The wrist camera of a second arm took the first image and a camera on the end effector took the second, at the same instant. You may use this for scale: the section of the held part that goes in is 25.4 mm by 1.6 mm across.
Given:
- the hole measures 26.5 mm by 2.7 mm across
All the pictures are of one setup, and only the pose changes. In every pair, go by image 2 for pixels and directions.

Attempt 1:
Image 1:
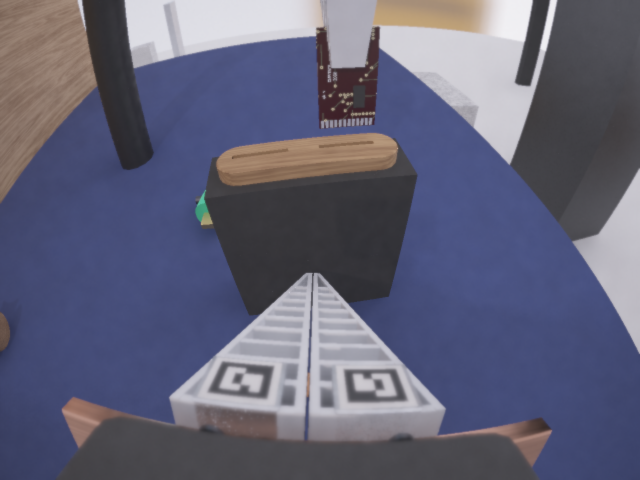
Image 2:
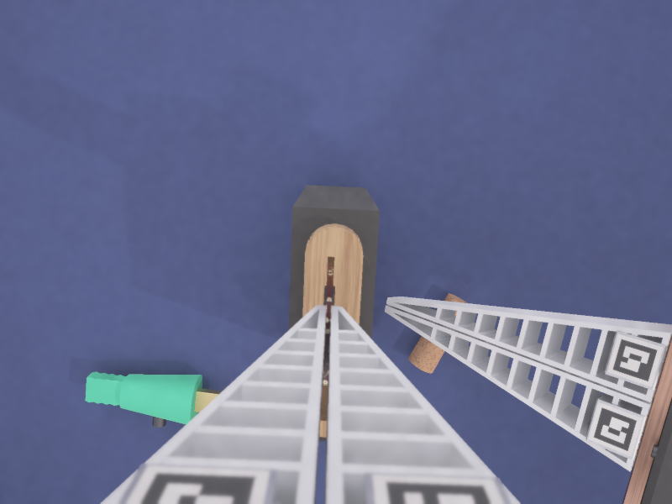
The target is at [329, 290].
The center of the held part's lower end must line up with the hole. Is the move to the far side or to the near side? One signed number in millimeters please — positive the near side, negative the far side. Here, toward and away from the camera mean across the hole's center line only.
0
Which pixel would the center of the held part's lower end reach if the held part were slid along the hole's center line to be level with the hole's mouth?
[329, 290]

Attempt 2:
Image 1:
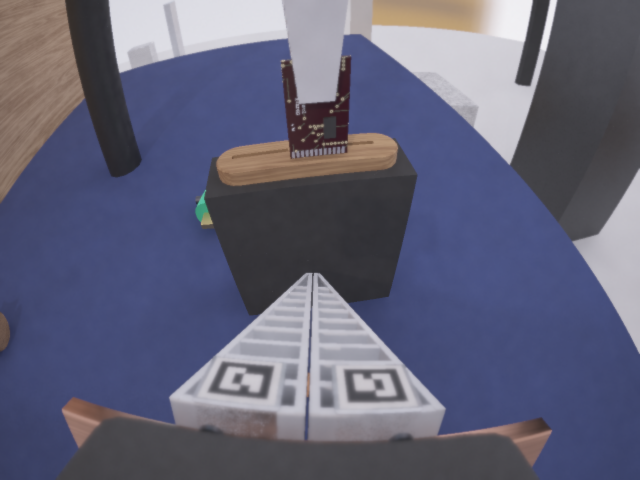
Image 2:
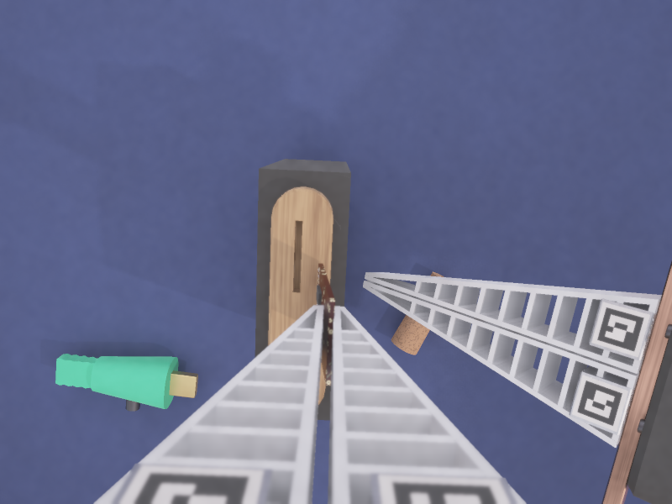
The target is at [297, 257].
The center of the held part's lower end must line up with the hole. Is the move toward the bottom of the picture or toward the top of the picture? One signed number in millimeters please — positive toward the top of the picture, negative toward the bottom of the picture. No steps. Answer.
+15
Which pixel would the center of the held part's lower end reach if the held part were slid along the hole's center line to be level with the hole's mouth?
[319, 296]

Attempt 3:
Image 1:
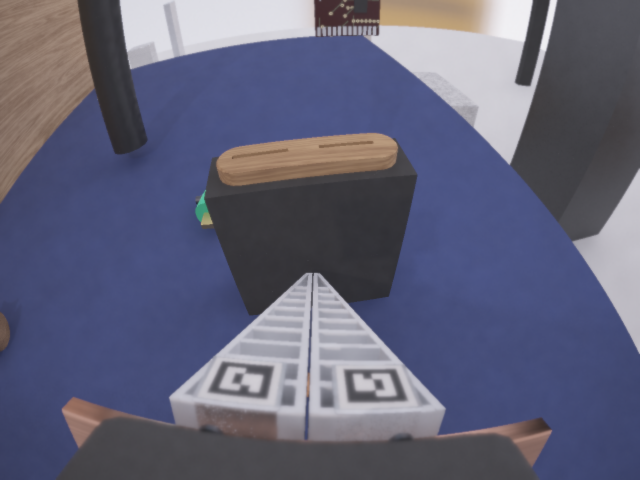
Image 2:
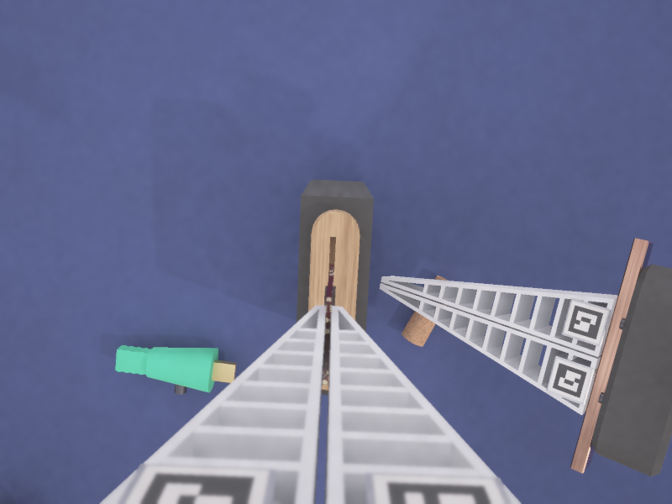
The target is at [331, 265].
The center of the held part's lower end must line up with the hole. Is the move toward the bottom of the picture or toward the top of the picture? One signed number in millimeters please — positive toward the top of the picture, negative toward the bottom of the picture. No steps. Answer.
0
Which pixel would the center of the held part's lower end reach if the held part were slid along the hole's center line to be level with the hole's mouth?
[331, 266]

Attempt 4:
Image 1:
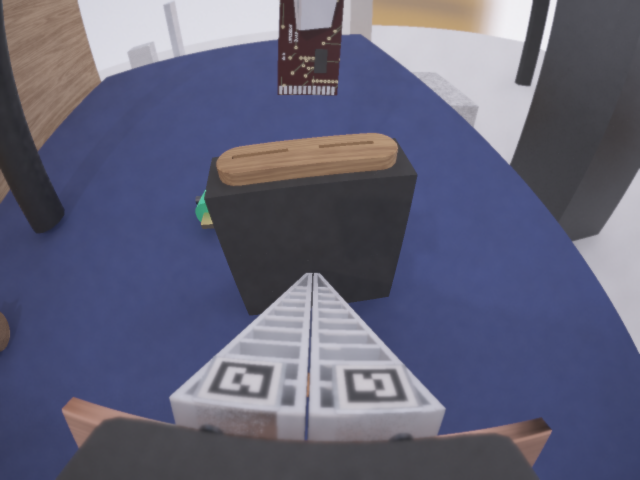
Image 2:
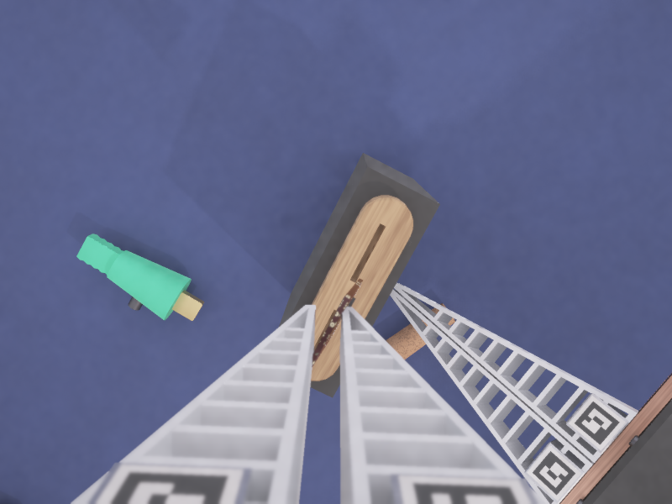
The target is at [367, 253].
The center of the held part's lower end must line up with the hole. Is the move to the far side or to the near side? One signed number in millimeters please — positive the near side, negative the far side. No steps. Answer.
+14
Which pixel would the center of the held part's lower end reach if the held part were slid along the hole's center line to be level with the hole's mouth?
[345, 288]

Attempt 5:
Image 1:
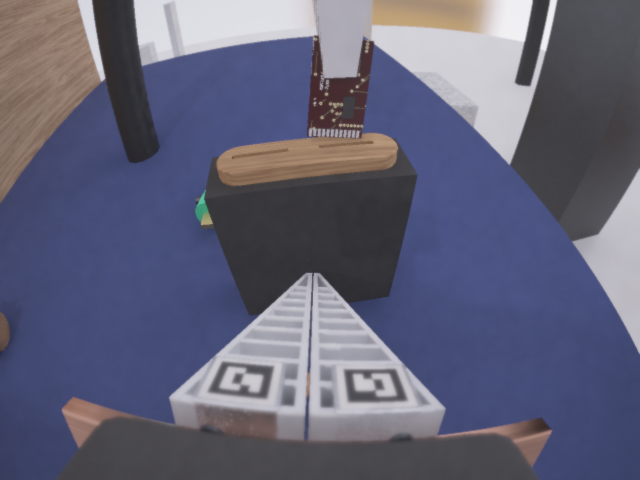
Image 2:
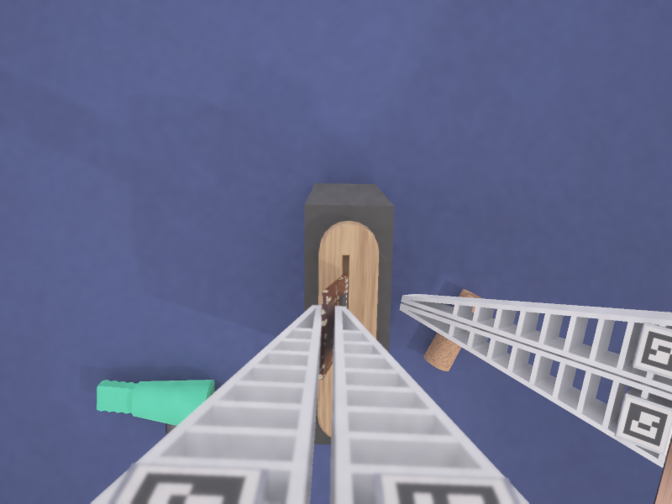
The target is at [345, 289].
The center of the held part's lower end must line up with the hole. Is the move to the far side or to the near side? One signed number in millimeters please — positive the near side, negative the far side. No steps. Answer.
+6
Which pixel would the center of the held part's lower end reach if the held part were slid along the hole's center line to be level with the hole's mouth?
[343, 304]

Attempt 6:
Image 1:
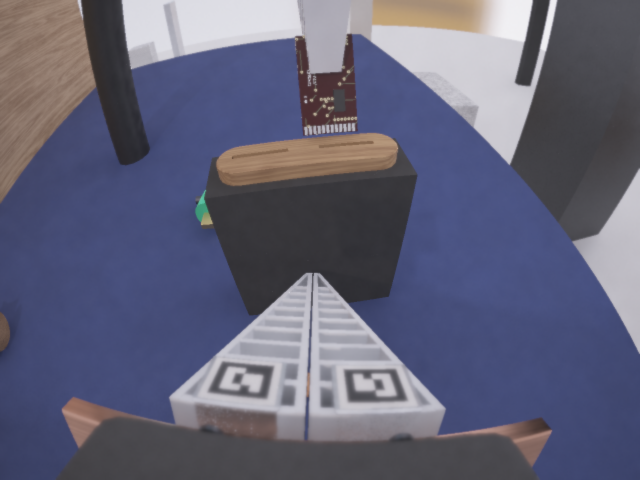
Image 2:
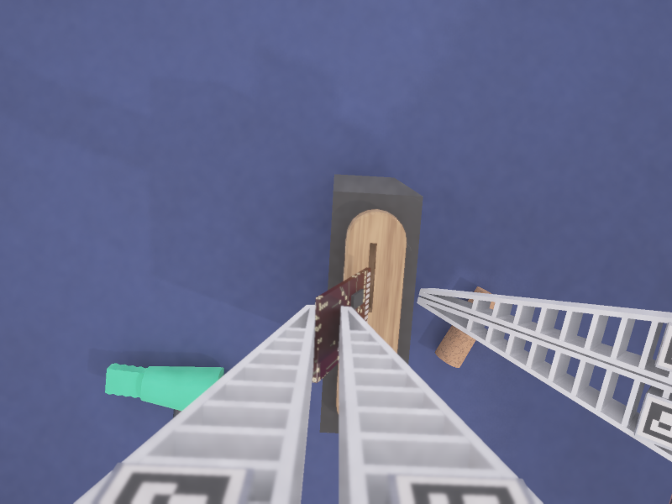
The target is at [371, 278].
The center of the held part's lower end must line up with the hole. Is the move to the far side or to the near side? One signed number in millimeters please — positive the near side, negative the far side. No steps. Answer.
+7
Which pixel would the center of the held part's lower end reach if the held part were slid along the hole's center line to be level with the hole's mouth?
[366, 297]
